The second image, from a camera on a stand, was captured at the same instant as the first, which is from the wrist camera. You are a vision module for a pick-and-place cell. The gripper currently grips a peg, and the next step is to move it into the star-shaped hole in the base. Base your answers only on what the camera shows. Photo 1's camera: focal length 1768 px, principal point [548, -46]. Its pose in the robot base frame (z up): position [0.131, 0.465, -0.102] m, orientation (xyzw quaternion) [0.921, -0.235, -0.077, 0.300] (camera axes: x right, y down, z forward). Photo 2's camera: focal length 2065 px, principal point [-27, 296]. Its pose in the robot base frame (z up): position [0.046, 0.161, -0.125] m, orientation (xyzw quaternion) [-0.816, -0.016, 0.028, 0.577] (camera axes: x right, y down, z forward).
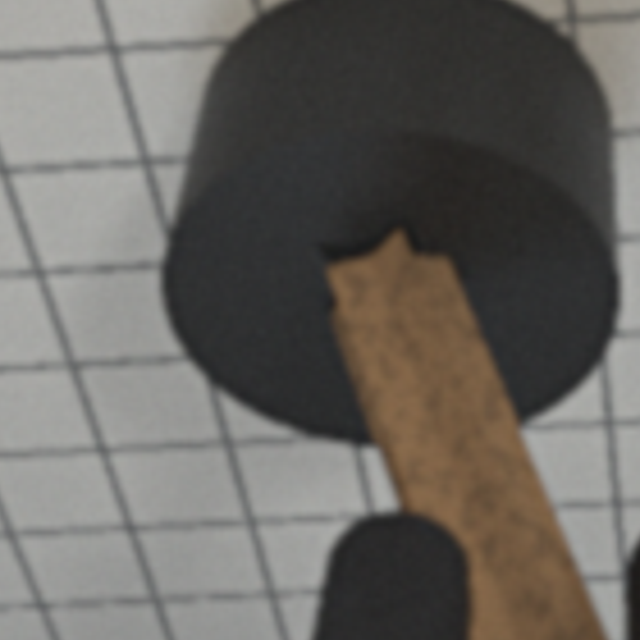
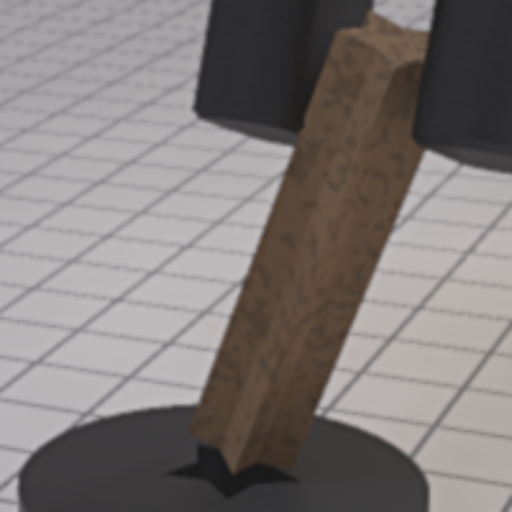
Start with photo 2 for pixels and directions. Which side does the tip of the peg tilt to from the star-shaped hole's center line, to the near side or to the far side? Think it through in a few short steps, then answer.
If it were straight, the peg would be seen about 67° from end-on
It's seen about 54° from end-on
Its back end leans 67 - 54 = 13° to the near side, so its tip points to the far side
Final answer: Far side
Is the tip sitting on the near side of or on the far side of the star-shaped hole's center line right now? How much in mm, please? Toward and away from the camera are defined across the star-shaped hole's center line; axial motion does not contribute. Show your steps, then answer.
Photo 2: tip at [241, 442], star-shaped hole at [234, 468]
Photo 1: tip at [382, 276], star-shaped hole at [387, 275]
Let g be the gap along the axis, d the offset away from photo 2's camera, and s the offset to the right in photo 2
s ≈ 0.8 mm
In photo 2 it looks 2.9 mm out along the axis: 0.91 g + 0.41 d = 2.9
In photo 1 it looks 0.1 mm out along the axis: 0.73 g - 0.58 d - 0.36 s = 0.1
Solving: g = 2.2 mm, d = 2.1 mm
Final answer: Far side, 2.1 mm
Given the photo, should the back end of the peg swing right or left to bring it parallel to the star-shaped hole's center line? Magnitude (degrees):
Left, 17°
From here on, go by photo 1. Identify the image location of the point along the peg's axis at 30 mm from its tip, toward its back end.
[491, 558]
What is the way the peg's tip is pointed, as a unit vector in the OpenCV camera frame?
[-0.36, -0.62, 0.70]
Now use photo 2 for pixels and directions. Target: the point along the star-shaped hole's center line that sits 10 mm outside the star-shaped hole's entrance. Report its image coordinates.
[235, 382]
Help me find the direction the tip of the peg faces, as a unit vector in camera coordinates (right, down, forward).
[-0.23, 0.80, 0.56]
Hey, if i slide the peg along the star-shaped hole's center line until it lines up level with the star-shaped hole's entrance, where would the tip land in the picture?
[241, 461]
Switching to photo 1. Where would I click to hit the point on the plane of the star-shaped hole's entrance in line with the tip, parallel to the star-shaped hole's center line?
[383, 258]
